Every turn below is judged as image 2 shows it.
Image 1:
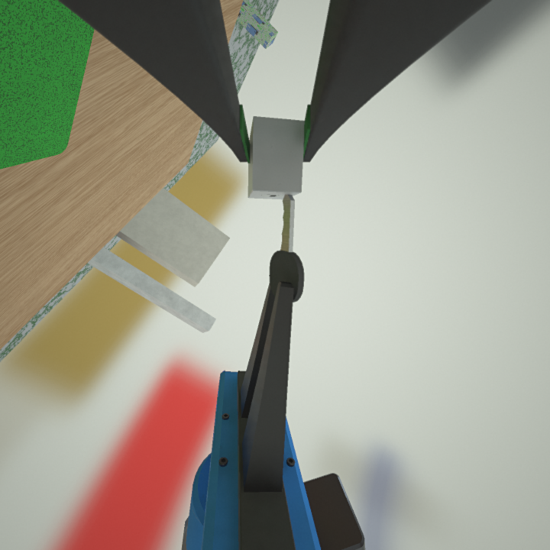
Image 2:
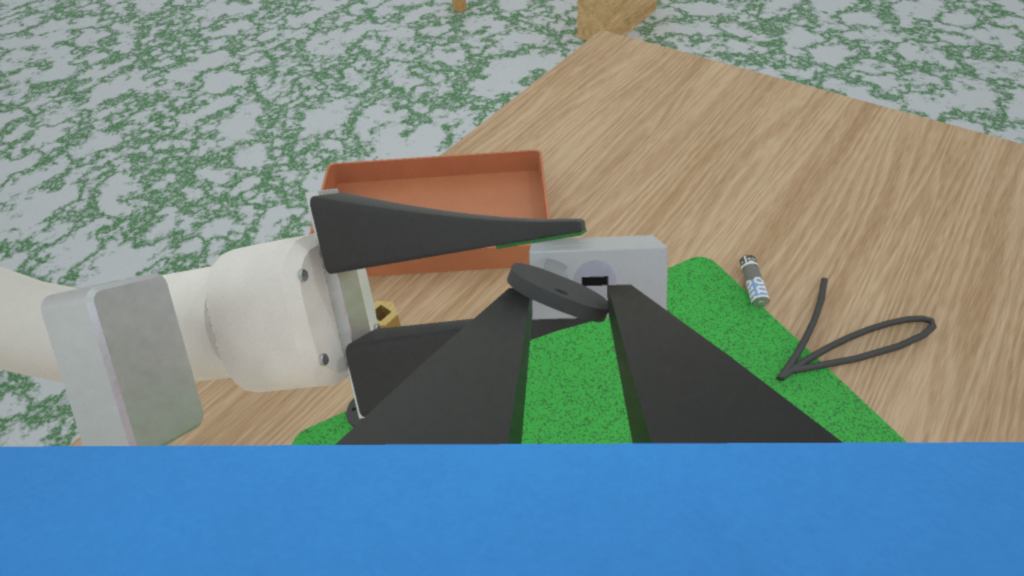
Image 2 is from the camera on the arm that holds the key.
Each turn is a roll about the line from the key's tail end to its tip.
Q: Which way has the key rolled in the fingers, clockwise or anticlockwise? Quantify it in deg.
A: 24° clockwise
